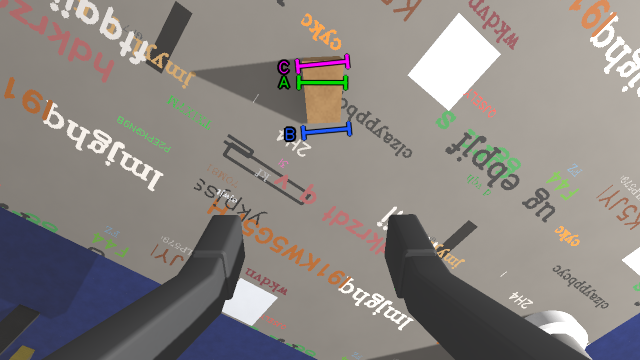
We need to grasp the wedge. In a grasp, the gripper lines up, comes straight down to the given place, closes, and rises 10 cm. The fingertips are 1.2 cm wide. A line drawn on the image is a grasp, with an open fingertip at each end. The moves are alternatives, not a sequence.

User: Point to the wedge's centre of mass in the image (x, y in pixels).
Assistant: [322, 83]

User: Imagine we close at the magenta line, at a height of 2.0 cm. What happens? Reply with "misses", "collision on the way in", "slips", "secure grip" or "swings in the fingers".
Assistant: secure grip

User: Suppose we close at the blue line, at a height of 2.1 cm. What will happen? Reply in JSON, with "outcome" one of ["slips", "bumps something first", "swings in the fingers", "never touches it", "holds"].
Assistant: {"outcome": "never touches it"}
